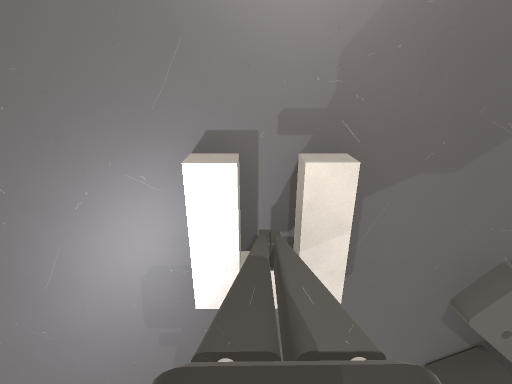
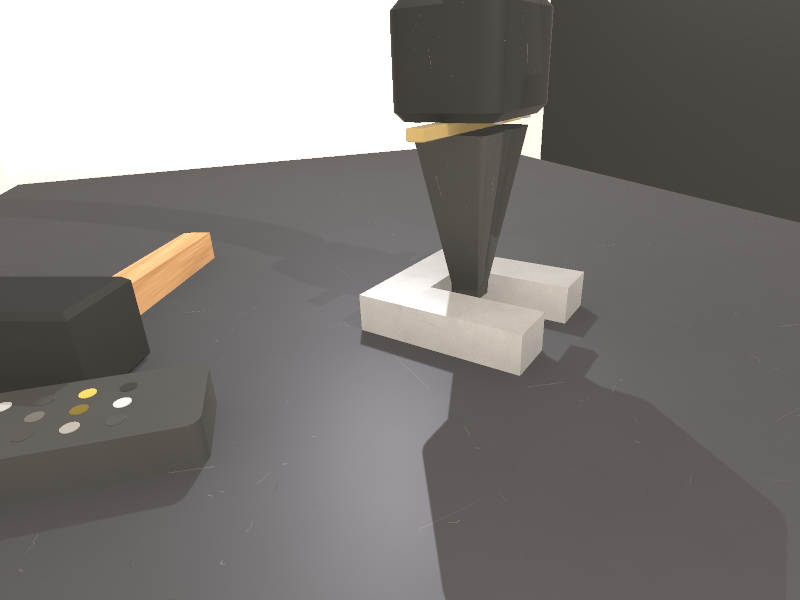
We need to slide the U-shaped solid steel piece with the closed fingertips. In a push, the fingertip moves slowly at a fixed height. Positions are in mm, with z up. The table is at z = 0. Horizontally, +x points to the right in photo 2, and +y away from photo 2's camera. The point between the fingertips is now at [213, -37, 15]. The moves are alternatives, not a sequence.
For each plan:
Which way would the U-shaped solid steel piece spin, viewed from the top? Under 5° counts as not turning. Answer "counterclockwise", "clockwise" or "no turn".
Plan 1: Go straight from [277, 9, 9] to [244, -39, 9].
clockwise
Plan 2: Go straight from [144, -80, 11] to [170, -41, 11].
clockwise
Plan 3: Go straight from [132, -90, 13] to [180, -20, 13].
clockwise
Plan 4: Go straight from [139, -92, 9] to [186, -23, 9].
clockwise
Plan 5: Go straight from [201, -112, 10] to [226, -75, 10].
counterclockwise
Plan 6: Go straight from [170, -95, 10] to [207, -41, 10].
no turn
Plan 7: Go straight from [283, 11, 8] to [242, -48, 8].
clockwise
